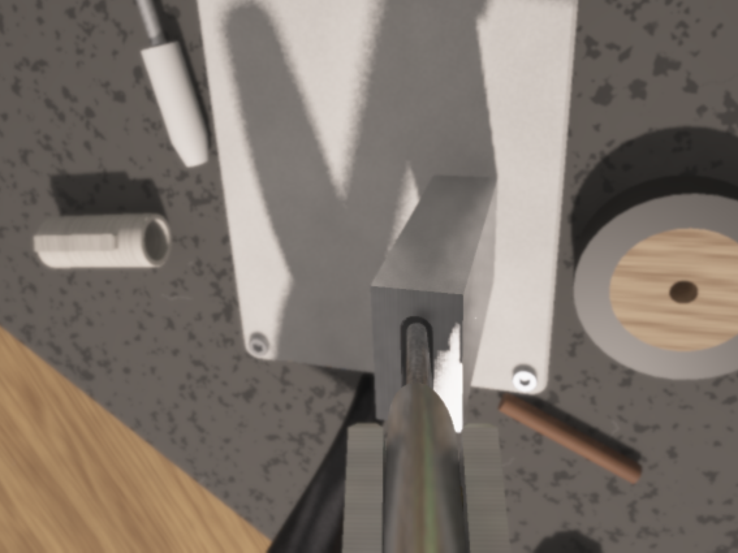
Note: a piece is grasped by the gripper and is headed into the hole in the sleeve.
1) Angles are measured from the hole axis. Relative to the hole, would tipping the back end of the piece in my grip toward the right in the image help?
No
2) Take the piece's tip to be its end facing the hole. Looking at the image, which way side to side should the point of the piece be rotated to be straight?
Right
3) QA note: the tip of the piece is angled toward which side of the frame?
Left
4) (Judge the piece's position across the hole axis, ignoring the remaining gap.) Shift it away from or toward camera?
Away
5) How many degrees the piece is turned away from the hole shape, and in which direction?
5° counterclockwise
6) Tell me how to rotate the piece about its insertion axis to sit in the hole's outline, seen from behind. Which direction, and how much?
Clockwise, 5 degrees
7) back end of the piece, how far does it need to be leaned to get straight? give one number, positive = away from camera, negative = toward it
-3°
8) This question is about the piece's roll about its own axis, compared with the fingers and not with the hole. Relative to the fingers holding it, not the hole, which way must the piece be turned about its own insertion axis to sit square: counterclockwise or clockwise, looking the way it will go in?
Clockwise
